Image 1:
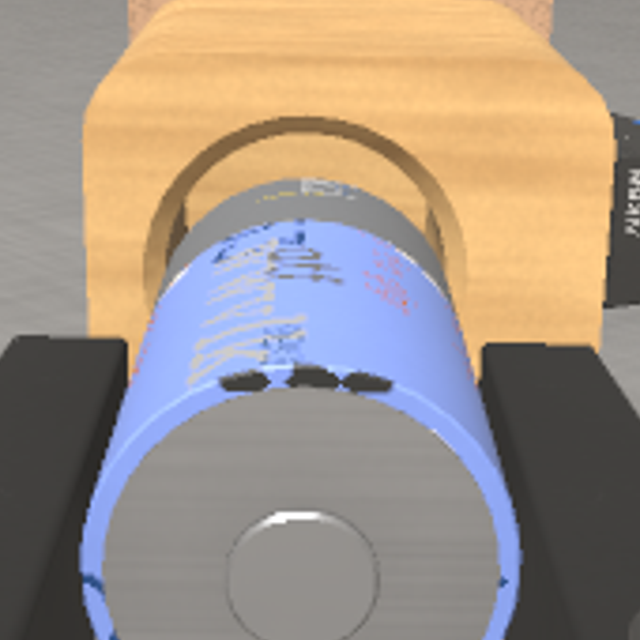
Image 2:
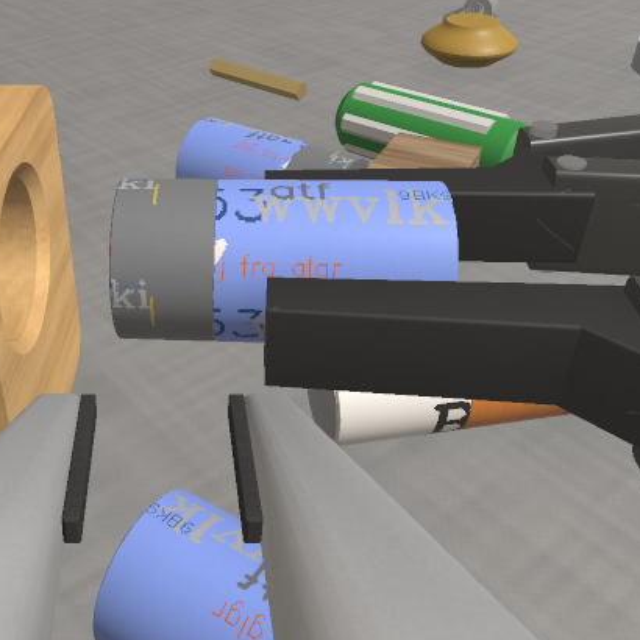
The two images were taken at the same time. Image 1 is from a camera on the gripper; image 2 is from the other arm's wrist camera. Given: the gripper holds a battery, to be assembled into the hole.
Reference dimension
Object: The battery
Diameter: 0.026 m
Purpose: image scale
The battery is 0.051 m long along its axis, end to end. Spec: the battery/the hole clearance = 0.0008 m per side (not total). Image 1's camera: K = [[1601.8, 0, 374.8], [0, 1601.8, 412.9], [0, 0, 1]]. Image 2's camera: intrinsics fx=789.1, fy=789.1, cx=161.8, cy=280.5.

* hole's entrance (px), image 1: x=306, y=278
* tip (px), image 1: x=305, y=322
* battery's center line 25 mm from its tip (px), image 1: x=304, y=423
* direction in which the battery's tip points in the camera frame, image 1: [-0.04, -0.35, 0.94]
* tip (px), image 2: x=121, y=258
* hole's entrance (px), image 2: x=26, y=258
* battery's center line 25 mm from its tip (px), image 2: x=276, y=261
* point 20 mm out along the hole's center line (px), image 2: x=147, y=261
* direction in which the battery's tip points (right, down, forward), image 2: [-0.99, -0.02, 0.10]
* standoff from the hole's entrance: 15.8 mm
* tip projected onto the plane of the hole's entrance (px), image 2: x=26, y=256
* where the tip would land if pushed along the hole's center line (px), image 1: x=305, y=274

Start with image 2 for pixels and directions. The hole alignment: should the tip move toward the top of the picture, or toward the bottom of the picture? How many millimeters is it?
0.3 mm down
